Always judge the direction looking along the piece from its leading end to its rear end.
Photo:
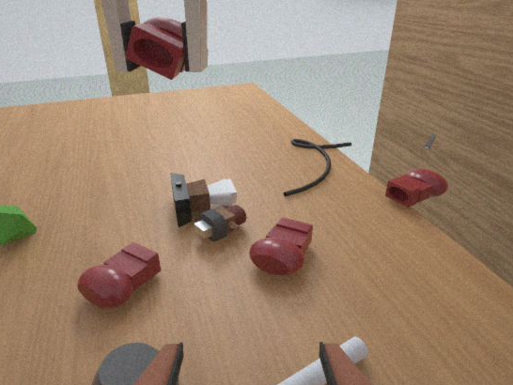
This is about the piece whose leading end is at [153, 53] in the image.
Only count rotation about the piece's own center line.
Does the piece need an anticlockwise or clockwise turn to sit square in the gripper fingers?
anticlockwise

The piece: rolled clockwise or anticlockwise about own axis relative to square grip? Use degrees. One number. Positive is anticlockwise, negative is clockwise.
-24
